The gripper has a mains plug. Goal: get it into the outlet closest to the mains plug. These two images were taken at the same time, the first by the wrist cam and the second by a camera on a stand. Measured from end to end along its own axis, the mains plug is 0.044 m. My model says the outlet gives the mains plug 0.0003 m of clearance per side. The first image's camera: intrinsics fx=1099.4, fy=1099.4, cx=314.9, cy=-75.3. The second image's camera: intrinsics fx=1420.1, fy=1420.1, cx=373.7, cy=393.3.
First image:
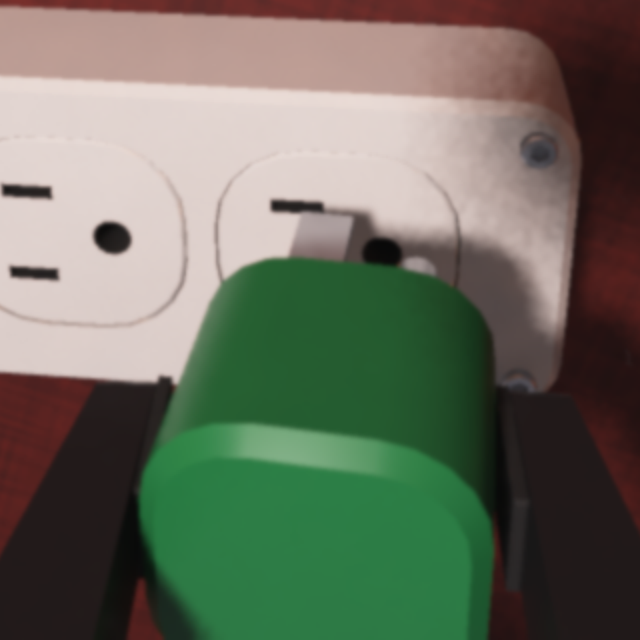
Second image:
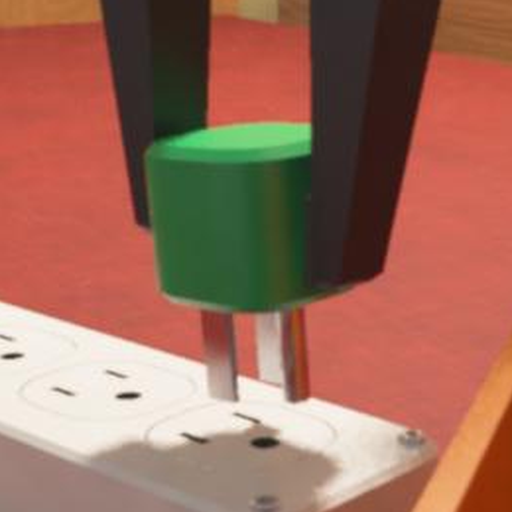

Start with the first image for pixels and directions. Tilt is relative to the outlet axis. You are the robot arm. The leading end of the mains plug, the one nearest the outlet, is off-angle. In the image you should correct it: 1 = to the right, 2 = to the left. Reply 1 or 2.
2
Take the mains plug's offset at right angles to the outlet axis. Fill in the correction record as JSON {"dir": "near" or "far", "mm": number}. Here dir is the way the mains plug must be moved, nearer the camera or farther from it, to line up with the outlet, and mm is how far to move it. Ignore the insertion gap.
{"dir": "far", "mm": 4}
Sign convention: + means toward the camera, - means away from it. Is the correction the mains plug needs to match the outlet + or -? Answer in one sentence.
The correction is -.
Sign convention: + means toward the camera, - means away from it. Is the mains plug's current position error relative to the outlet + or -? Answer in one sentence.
The error is +.
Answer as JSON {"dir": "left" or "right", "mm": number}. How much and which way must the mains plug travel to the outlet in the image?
{"dir": "left", "mm": 4}
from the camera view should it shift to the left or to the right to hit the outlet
to the left
